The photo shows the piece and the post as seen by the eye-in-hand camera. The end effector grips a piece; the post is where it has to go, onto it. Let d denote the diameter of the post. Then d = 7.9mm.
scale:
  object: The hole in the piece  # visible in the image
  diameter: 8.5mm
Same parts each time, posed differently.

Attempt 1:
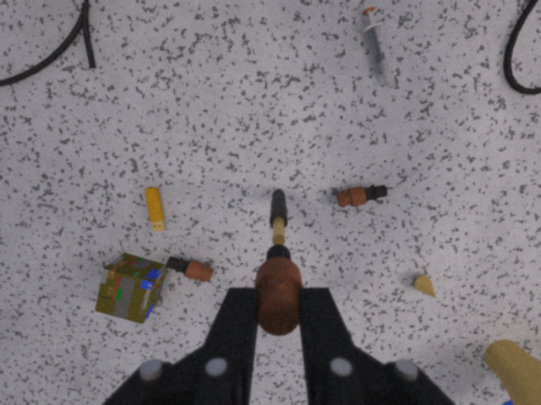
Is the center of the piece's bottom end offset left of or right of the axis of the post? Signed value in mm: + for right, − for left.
0
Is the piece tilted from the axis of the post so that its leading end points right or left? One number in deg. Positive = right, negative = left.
0
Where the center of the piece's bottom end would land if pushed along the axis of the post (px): [278, 240]
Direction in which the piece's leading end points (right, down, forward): [0.00, -0.21, 0.98]

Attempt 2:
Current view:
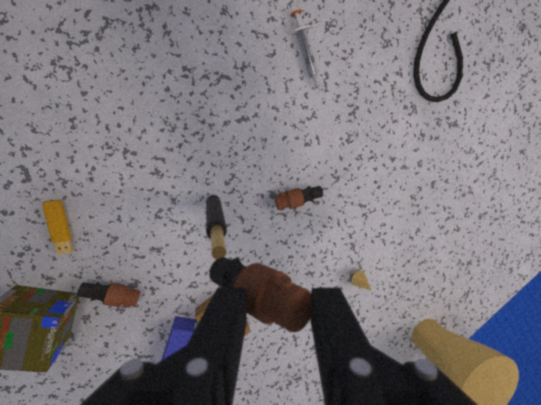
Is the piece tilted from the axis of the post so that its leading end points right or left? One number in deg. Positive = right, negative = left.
-31
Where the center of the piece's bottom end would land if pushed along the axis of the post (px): [219, 258]
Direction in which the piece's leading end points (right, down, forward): [-0.71, -0.10, 0.70]

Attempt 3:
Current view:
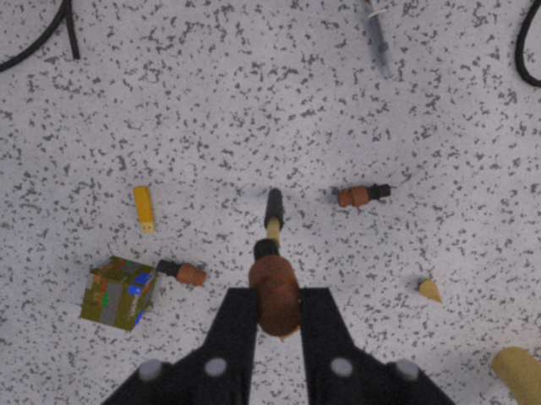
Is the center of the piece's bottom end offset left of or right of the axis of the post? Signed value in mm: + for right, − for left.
-4
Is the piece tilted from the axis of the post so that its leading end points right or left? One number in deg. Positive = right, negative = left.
-9
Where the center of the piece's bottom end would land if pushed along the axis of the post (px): [265, 245]
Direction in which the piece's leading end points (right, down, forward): [-0.15, -0.30, 0.94]

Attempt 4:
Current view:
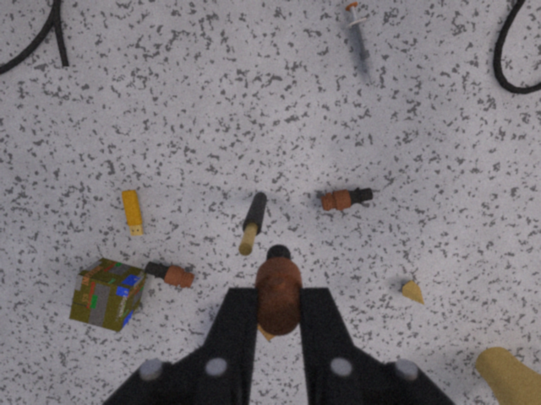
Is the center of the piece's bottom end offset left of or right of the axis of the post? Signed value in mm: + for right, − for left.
+18
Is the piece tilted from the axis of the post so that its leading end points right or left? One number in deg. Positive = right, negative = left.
0
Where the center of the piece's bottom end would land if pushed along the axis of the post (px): [278, 247]
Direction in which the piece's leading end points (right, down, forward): [0.00, -0.21, 0.98]

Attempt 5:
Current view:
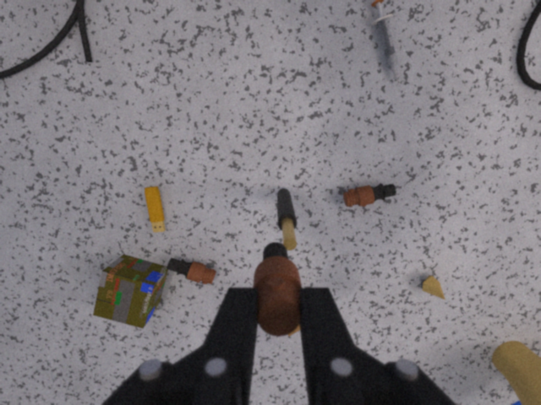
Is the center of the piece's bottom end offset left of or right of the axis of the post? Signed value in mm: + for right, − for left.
-8
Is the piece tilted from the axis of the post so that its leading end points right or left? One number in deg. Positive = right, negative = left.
-2
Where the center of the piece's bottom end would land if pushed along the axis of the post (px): [275, 244]
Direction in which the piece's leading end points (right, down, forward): [-0.04, -0.24, 0.97]

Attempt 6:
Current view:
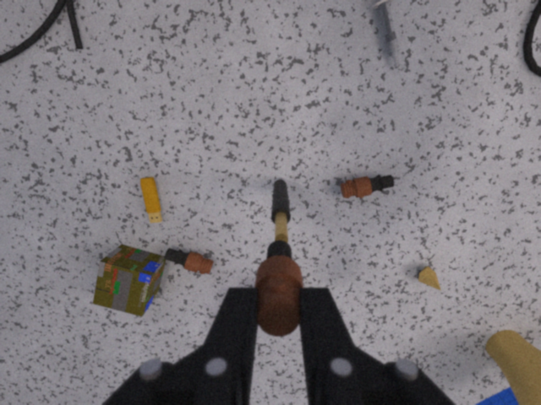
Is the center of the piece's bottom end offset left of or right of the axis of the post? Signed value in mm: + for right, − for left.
-1
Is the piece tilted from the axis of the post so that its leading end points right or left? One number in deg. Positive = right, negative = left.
0
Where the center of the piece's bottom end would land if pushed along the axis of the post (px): [279, 241]
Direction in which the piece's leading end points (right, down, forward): [0.01, -0.27, 0.96]

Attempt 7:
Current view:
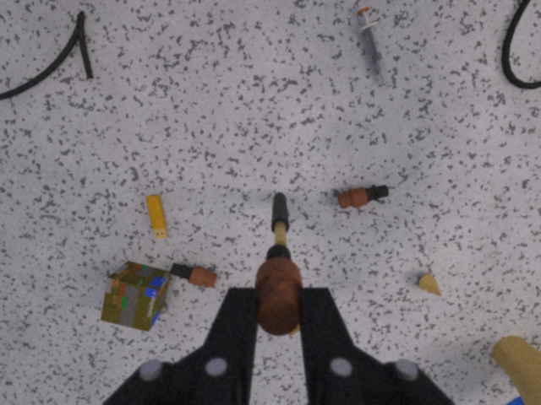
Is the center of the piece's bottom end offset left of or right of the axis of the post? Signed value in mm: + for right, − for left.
-1
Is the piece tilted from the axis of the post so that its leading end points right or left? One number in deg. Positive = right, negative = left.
0
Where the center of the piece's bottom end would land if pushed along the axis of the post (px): [278, 241]
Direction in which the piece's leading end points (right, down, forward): [0.00, -0.21, 0.98]

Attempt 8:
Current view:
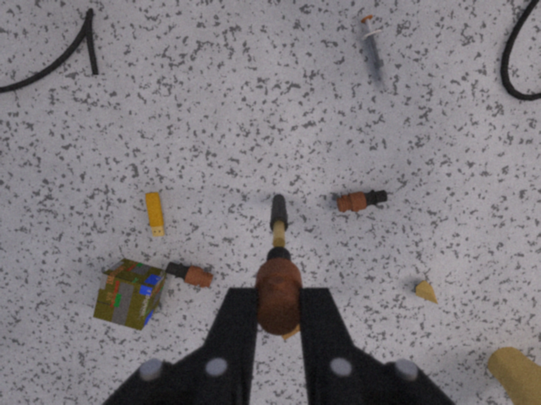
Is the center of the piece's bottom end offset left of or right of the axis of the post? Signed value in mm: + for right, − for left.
0
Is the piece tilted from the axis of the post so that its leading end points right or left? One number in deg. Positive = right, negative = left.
0
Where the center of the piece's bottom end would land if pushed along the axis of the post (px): [278, 243]
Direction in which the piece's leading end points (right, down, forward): [0.00, -0.18, 0.98]
